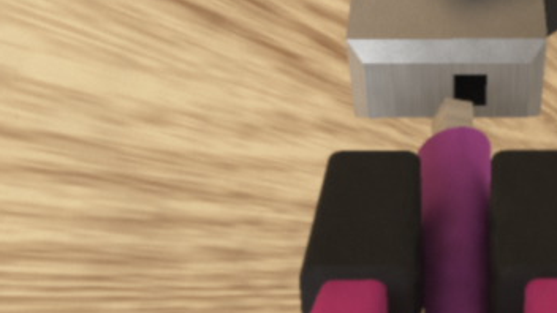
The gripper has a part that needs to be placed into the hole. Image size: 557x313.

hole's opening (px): [470, 90]
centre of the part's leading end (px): [451, 112]
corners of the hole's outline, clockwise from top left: [453, 74], [487, 74], [486, 106], [453, 106]
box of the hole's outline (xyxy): [453, 74, 487, 106]
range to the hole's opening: 13.9 cm
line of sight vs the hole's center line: 48°
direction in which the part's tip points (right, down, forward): [-0.04, -0.76, 0.65]
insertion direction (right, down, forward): [-0.02, -0.70, 0.72]
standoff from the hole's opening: 6.8 mm
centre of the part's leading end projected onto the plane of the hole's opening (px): [451, 75]

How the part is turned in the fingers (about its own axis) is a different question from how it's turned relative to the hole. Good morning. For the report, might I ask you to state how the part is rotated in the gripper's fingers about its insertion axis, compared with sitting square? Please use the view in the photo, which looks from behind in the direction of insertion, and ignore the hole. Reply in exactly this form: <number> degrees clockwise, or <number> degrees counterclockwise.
18 degrees clockwise

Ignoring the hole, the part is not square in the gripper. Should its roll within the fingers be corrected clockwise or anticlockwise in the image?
Anticlockwise

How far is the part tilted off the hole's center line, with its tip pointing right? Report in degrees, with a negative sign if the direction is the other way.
-1

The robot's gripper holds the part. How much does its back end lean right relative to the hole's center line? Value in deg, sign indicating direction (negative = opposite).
1

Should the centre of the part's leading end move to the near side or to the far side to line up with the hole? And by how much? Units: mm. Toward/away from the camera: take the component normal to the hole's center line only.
far side, 3.2 mm

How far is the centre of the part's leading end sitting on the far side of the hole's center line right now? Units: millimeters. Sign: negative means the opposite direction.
-3.2

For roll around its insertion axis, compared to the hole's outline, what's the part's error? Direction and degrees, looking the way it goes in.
Clockwise 18°

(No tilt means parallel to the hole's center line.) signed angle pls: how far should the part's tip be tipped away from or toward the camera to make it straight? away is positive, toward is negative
+5°

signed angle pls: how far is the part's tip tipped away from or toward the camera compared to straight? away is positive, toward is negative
-5°

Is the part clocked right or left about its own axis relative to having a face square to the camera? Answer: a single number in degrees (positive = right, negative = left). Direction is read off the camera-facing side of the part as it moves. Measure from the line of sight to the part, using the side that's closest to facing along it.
19
